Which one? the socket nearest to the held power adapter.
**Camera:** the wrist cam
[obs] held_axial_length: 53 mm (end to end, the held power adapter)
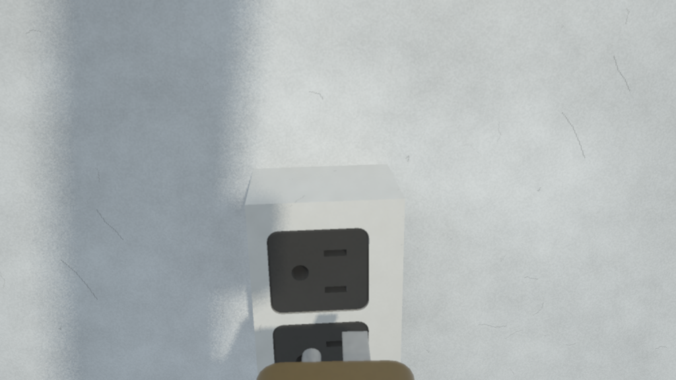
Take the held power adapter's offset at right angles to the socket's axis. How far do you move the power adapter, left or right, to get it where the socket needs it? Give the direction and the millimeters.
2 mm left

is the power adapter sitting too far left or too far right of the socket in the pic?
too far right

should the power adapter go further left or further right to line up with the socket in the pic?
further left

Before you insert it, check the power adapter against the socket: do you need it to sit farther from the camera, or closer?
Closer

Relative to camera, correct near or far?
Near

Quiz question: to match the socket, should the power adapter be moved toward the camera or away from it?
Toward it
